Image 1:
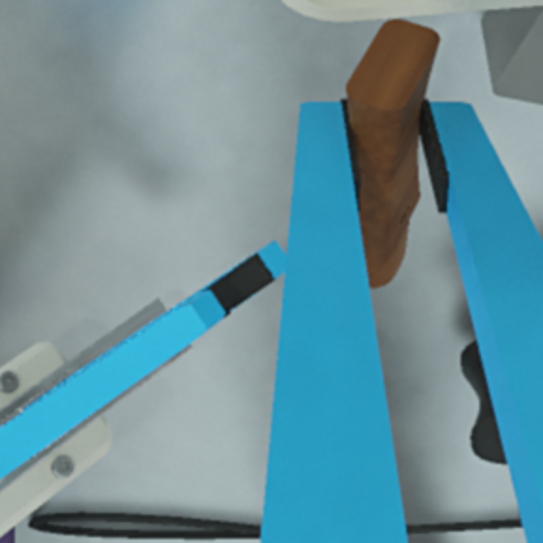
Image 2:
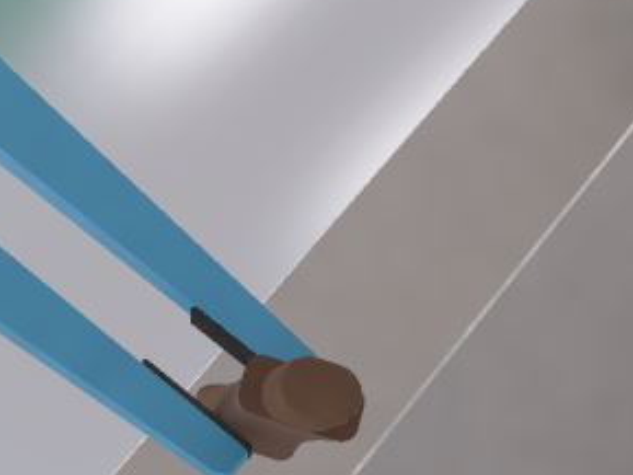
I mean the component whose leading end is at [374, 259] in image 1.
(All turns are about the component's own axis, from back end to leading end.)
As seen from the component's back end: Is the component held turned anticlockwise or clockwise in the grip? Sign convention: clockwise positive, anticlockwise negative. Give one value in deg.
+26
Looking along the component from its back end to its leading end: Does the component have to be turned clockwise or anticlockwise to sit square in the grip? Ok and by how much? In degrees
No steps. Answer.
26° anticlockwise
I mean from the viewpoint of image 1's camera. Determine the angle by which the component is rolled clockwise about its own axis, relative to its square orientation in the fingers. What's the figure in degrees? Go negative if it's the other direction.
+26
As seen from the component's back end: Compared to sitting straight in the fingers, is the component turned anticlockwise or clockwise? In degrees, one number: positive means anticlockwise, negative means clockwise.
-26
